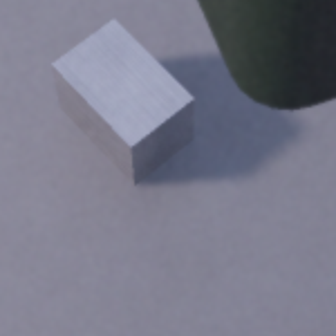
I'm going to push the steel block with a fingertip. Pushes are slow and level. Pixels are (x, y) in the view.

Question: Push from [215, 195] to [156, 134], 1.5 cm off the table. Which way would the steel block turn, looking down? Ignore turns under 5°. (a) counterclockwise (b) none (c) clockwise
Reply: b
